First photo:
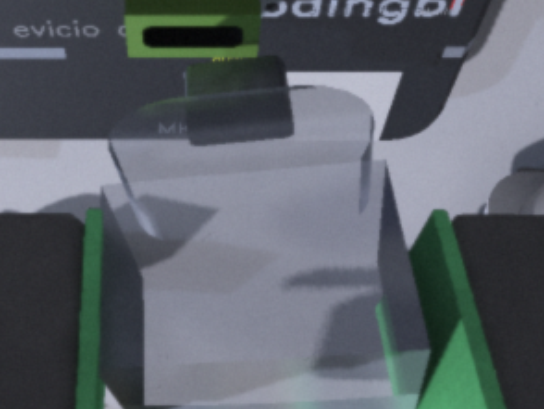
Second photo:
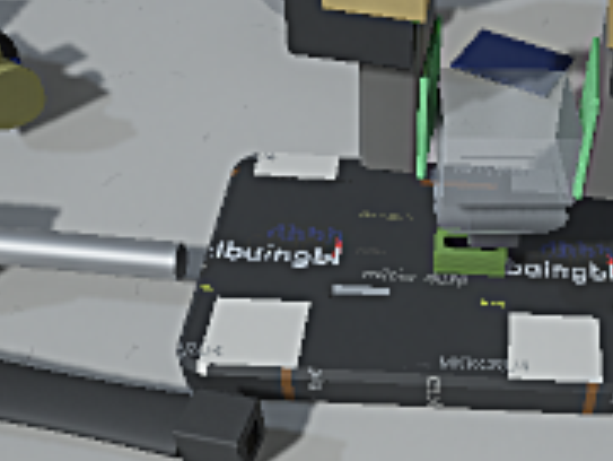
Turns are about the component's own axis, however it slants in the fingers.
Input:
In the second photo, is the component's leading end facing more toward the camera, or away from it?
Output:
Away
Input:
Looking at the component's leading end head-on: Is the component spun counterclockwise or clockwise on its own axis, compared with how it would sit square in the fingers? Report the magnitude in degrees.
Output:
Clockwise, 11°
